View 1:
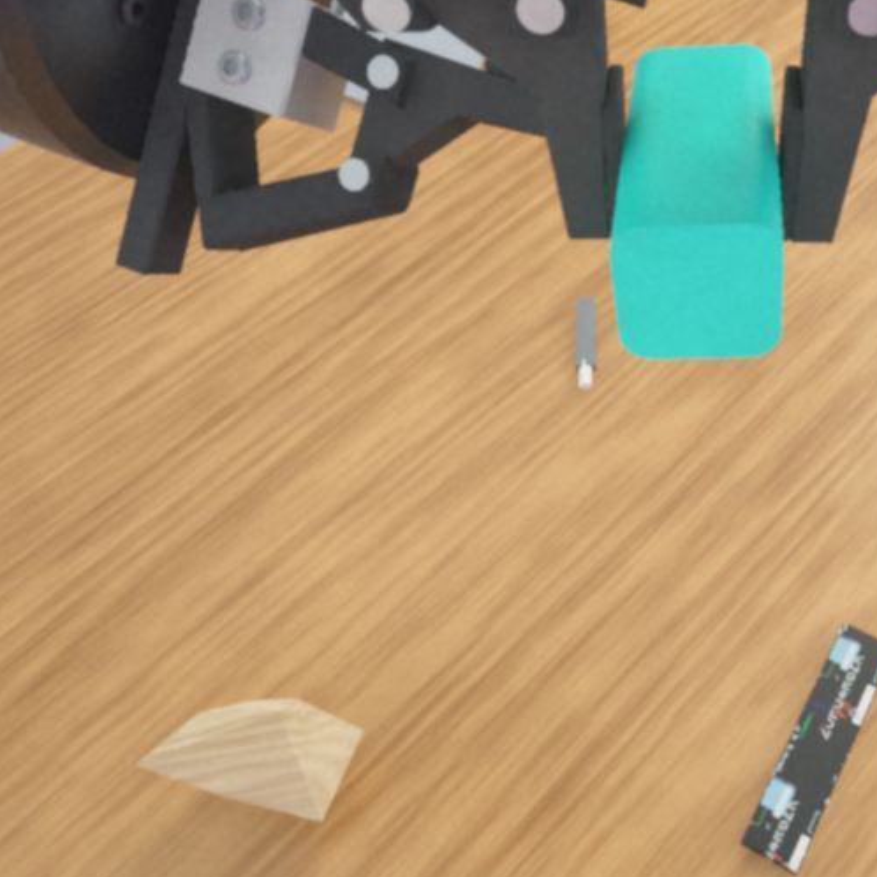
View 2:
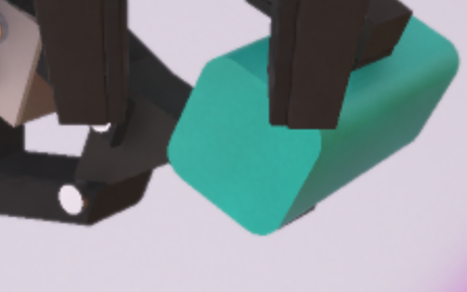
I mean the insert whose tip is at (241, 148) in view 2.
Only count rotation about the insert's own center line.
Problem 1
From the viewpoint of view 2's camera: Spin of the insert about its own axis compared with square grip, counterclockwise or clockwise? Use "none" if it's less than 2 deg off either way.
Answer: clockwise
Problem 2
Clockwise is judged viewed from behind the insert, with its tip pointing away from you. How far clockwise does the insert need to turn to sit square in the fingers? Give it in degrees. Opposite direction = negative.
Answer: 3.1
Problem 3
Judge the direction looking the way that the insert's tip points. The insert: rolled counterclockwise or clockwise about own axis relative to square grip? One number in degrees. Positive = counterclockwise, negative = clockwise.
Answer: 3.1
